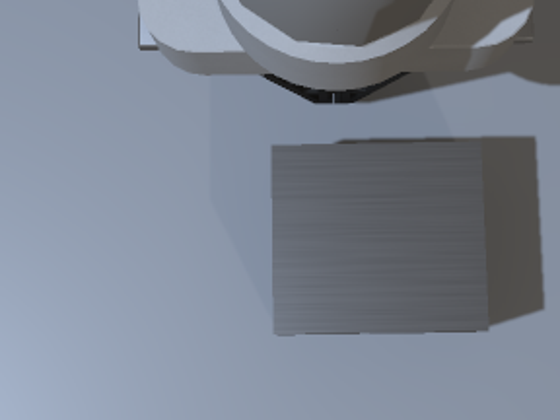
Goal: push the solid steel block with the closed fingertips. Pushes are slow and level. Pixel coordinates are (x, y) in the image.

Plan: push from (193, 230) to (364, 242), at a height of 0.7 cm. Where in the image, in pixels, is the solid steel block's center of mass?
(375, 242)

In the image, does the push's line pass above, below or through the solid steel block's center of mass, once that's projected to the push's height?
Through it

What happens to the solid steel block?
It slides along with almost no turn.
